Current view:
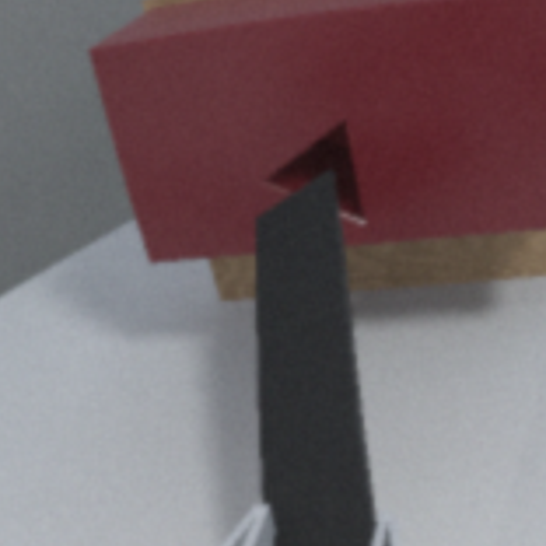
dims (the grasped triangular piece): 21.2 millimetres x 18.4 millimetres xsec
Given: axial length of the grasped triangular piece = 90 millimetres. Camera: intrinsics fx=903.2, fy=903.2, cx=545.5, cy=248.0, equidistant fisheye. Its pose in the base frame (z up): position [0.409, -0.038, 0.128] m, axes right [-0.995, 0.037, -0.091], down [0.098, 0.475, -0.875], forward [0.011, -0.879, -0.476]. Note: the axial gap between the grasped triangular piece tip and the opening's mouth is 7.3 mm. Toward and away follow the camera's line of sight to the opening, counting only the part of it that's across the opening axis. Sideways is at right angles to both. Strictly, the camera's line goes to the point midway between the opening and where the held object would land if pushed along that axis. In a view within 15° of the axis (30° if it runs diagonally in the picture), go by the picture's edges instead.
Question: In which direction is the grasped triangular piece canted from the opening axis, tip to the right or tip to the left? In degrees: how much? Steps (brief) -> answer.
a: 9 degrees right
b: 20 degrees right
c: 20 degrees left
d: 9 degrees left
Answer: Tip at [310, 206]
50 mm back along its center line: [323, 391]
If it were straight, that would be at [247, 334]
The difference has a component of 94.7 px to the right
At about 5.63 px/mm, that's 94.7 / 5.63 = 16.8 mm
Its tail end leans asin(16.8 / 50) = 20° that way, so its tip points to the left
Final answer: c
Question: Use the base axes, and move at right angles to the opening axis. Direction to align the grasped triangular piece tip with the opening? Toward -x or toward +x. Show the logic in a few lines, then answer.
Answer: Move to the right ≈ -0.6 mm, along [-0.80, 0.03, -0.60]
Move away from the viewer ≈ -4.3 mm, along [0.60, -0.02, -0.80]
x: -0.6 × -0.8 + -4.3 × 0.6 = -2.1 mm
Final answer: -x
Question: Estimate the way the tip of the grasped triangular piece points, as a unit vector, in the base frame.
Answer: [0.16, -0.94, 0.31]
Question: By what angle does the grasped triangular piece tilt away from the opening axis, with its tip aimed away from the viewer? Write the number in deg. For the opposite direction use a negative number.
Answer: -8
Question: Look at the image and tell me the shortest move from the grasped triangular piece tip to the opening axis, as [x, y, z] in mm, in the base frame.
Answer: [-2.1, 0.1, 3.8]
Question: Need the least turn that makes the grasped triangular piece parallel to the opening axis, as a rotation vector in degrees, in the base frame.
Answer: [18, -1, -11]
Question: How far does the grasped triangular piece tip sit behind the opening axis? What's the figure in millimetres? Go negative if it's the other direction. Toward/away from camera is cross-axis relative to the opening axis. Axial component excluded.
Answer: 4.3
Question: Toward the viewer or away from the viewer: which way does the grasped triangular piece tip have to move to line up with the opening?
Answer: toward
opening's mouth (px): [323, 176]
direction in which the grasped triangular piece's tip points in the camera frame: [-0.22, -0.70, 0.68]
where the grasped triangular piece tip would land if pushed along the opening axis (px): [318, 192]
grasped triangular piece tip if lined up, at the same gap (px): [316, 190]
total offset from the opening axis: 4.4 mm
